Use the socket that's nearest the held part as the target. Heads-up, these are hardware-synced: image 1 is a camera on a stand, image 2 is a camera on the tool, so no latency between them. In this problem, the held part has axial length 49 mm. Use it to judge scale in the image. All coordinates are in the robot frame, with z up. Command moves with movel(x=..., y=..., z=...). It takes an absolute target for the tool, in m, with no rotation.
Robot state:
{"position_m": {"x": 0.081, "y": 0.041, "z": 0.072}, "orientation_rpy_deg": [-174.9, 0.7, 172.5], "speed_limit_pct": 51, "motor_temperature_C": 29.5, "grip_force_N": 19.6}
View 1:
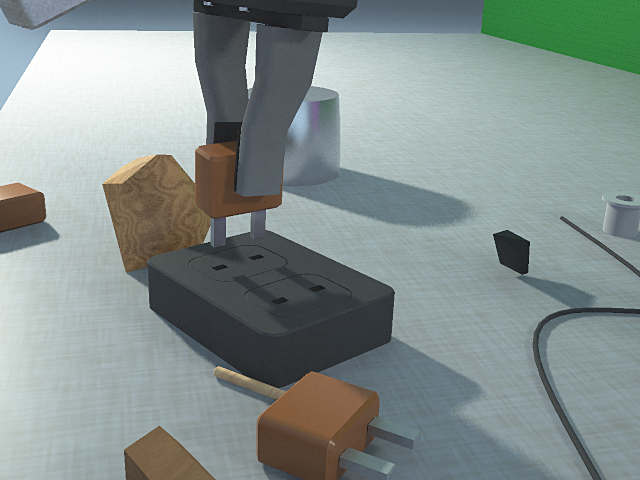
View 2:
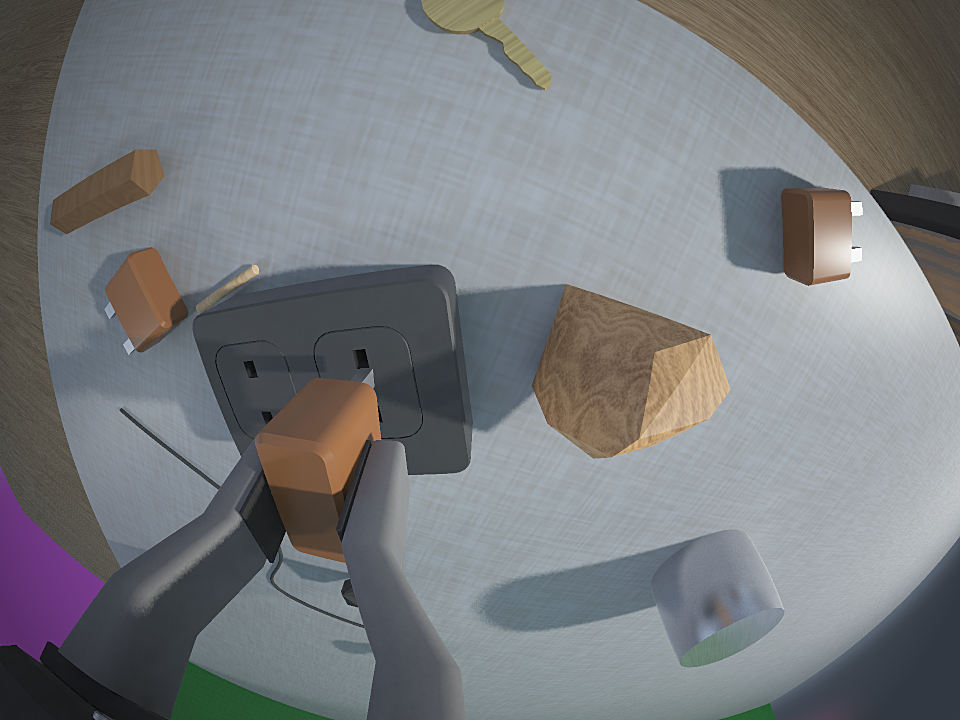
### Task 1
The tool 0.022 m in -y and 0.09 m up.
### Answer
movel(x=0.081, y=0.019, z=0.162)
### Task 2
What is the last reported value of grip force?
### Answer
19.6 N
